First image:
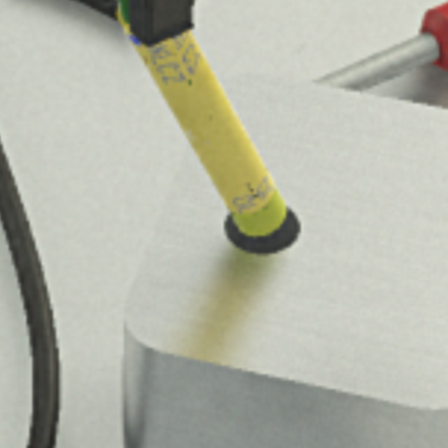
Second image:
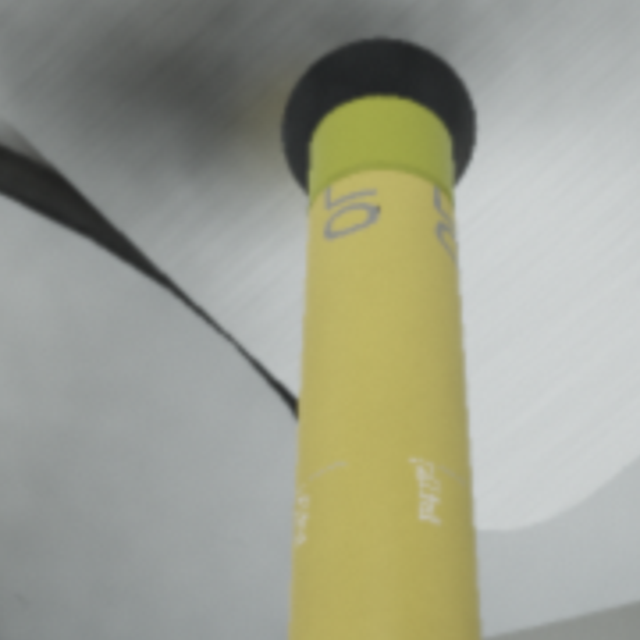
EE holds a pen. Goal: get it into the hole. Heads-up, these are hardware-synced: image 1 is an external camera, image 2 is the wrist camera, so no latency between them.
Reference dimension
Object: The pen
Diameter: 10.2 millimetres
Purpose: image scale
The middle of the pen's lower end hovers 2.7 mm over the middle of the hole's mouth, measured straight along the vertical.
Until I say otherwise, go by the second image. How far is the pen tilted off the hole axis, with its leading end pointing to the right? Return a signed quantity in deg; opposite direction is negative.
+7
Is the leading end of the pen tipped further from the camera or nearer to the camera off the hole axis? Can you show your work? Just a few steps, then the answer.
If it were straight, the pen would be seen about 19° from end-on
It's seen about 40° from end-on
Its rear end leans 40 - 19 = 21° further from the camera, so its leading end points nearer to the camera
So: nearer
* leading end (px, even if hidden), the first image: (262, 216)
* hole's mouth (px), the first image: (262, 226)
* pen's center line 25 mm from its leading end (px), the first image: (221, 144)
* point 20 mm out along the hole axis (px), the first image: (265, 153)
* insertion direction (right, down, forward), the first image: [0.04, 0.67, 0.74]
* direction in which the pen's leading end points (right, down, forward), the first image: [0.38, 0.52, 0.77]
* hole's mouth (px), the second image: (379, 133)
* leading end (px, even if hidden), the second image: (381, 143)
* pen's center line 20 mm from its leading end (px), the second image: (382, 347)
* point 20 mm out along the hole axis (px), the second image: (400, 233)
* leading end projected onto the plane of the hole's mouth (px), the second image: (378, 131)
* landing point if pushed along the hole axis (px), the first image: (262, 226)
